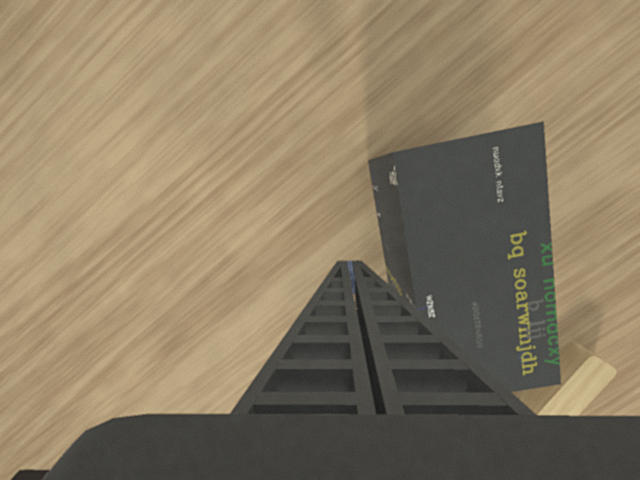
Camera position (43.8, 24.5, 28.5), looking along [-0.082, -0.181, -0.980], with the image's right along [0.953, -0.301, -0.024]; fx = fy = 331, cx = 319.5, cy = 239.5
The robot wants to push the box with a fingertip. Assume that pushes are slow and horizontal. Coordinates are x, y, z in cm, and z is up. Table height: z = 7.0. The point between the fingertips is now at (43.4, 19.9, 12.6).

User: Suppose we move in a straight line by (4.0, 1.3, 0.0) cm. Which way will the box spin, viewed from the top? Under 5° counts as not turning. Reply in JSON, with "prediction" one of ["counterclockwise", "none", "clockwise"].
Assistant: {"prediction": "clockwise"}

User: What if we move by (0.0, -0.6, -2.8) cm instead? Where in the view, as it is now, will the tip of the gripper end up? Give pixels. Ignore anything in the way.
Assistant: (349, 263)
